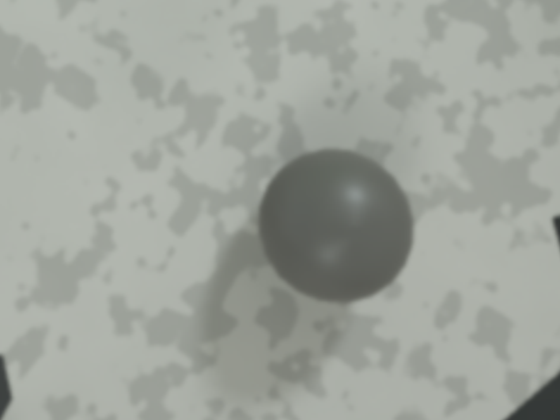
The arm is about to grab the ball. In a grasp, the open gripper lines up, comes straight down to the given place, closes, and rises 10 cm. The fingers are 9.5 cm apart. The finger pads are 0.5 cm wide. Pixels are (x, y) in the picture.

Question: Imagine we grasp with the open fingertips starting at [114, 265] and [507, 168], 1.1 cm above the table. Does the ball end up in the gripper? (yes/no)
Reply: yes
